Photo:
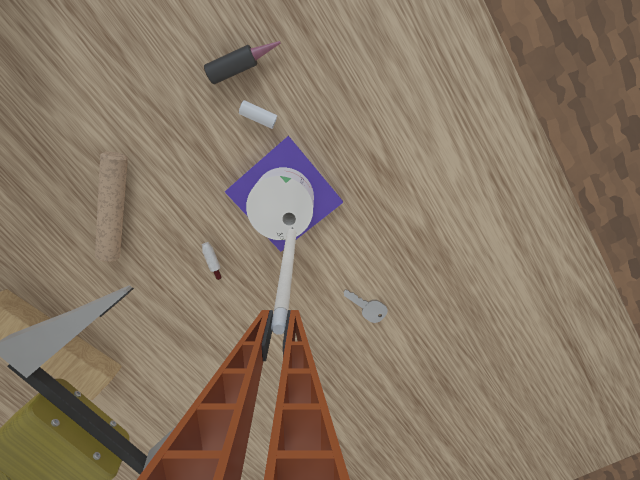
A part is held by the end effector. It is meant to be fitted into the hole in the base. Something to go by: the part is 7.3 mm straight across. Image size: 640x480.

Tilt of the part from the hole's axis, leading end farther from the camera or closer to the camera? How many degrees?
closer, 1 degree
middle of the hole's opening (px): (289, 219)

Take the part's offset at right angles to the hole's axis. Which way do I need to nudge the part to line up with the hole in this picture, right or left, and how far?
Left, 4.0 mm

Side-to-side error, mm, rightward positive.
4.0 mm
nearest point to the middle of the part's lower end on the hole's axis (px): (288, 220)

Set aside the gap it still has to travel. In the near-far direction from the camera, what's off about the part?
It's too far from the camera.
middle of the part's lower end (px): (292, 227)
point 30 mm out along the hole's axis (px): (285, 231)
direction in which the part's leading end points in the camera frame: [-0.02, -0.37, 0.93]

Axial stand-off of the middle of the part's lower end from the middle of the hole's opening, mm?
Unclear at this size: probably 0 to 21 mm. A closer look would settle it.
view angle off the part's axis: 21 degrees
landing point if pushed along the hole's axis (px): (292, 226)
